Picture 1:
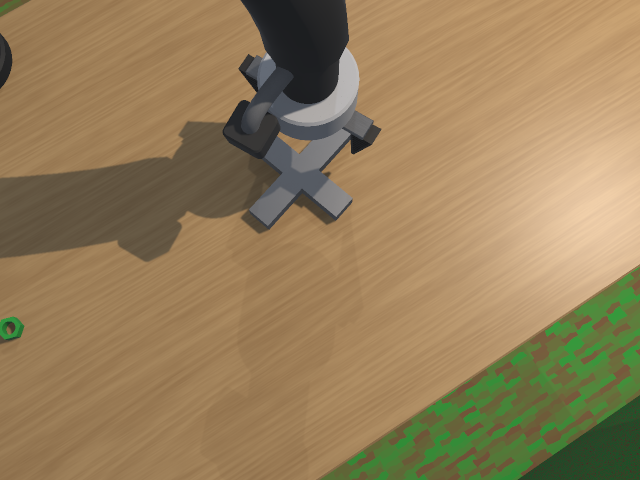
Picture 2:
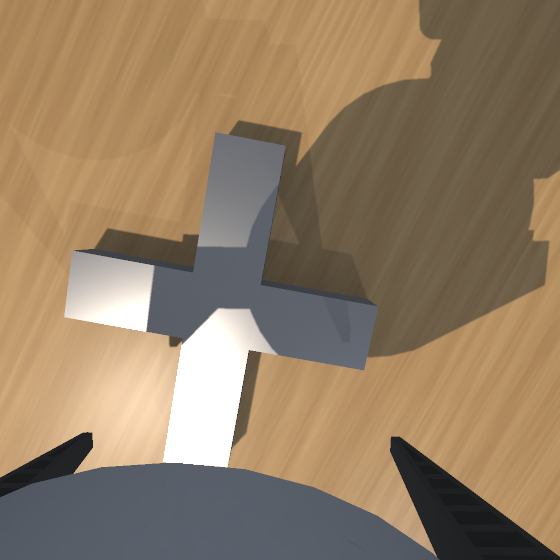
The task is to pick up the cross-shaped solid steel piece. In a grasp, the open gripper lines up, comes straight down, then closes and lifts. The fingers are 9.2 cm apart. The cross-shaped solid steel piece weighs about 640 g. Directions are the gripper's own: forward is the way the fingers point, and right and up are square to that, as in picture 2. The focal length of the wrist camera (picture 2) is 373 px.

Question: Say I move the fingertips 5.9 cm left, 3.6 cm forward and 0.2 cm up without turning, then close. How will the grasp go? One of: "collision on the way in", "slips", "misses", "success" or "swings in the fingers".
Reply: collision on the way in

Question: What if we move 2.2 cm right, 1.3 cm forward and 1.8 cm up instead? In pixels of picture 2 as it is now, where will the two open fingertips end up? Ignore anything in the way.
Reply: (175, 370) and (446, 374)

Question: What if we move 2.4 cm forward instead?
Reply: (125, 404) and (370, 407)

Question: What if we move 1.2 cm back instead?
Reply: (70, 464) and (403, 468)

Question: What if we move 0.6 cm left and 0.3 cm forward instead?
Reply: (77, 434) and (368, 438)

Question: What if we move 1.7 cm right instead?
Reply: (149, 440) and (446, 444)

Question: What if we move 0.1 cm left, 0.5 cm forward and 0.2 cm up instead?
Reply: (98, 425) and (384, 429)
